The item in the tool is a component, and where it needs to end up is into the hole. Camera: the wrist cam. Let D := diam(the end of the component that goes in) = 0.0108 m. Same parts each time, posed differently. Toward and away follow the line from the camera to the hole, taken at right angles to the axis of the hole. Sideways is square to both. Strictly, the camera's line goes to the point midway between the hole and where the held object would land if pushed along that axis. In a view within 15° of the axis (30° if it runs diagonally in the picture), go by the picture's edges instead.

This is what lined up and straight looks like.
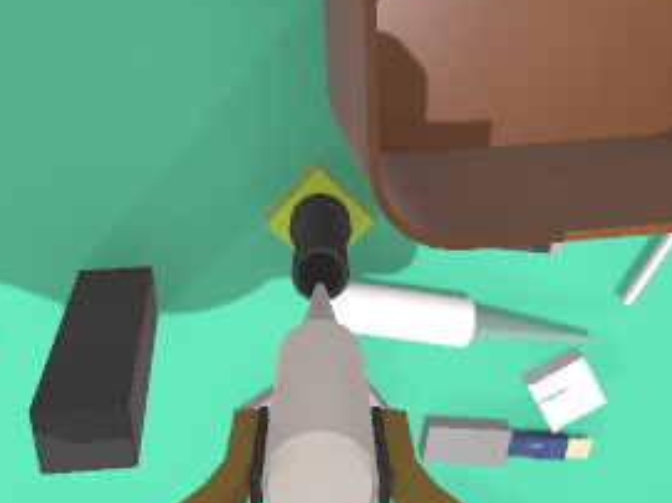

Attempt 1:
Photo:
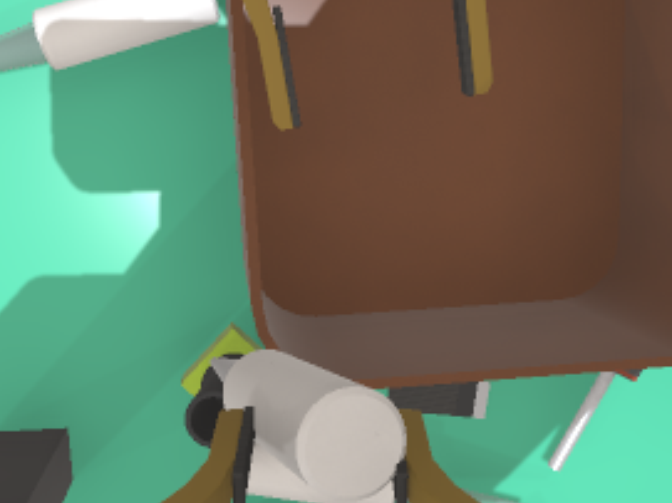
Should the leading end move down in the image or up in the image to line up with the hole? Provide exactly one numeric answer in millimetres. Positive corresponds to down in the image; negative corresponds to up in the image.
14.5
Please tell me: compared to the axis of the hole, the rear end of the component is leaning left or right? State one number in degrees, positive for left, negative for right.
-18
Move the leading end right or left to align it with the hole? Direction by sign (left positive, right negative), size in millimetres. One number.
0.8
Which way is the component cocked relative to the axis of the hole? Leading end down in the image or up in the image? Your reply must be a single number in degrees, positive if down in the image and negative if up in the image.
1

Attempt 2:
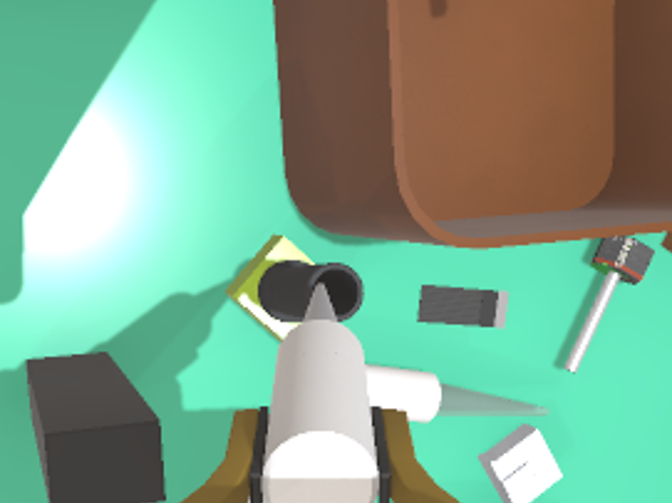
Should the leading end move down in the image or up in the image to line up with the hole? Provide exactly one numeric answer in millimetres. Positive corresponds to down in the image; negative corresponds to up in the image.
1.2
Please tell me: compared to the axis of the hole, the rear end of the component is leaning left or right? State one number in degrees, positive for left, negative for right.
13
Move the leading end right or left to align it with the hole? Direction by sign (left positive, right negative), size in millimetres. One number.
-4.2
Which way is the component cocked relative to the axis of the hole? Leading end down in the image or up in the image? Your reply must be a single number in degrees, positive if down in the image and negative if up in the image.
-17

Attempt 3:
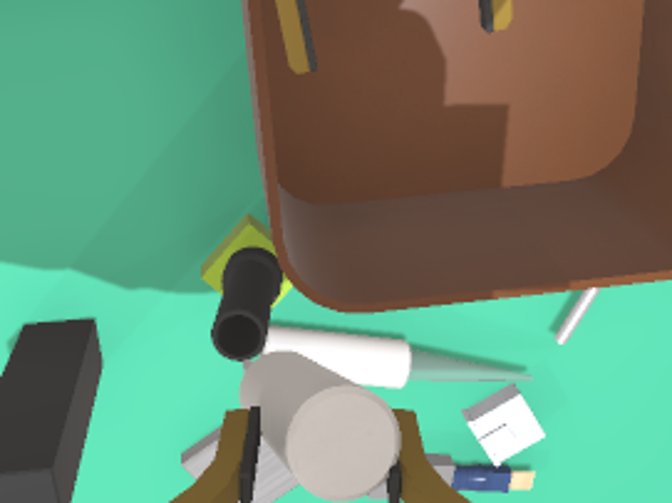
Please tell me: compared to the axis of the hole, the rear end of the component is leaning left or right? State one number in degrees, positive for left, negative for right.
-9
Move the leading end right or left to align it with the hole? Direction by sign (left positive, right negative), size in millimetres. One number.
3.4
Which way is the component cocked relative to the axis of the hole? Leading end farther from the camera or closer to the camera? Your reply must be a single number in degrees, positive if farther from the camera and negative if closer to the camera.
17

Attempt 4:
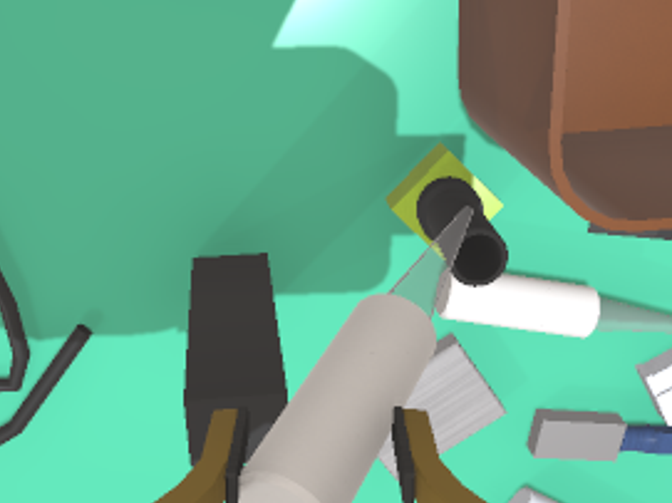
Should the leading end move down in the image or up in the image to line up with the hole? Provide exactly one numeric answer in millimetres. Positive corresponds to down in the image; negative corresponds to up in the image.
13.7
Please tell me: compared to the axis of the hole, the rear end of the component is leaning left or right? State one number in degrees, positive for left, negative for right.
24
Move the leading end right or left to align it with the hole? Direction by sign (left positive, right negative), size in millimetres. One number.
-4.8
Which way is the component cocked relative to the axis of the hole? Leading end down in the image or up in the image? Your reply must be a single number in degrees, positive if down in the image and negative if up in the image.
-17

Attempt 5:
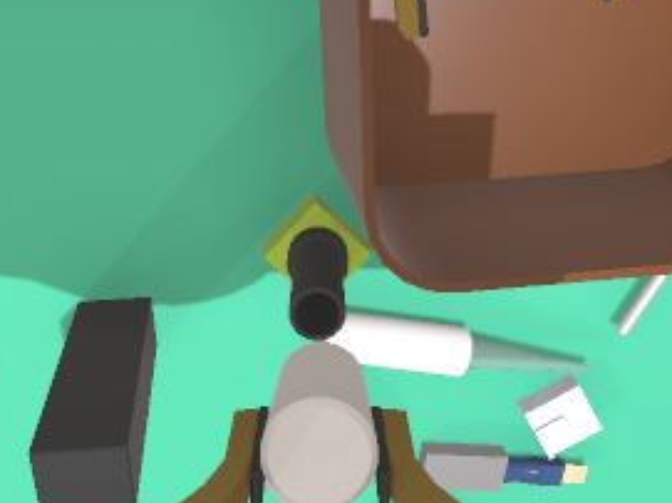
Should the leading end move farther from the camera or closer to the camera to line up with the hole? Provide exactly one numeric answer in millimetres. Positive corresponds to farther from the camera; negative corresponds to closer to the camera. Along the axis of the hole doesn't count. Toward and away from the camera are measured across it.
-3.9
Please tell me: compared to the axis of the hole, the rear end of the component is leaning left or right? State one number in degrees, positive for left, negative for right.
1
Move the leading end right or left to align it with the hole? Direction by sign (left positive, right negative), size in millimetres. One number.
1.4
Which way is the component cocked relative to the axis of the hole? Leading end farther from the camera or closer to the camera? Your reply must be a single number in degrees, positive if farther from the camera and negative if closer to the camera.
11

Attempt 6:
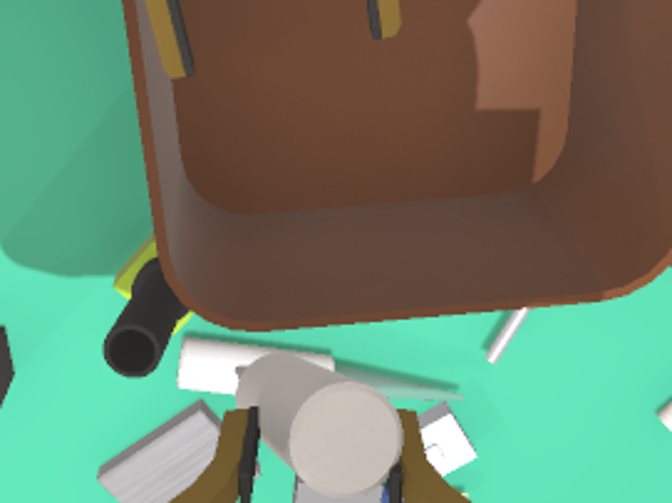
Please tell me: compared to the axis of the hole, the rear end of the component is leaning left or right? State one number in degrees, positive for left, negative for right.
-7
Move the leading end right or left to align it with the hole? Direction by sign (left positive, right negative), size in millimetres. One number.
25.1
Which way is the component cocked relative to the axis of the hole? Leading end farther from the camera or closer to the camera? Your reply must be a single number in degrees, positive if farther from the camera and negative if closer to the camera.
20
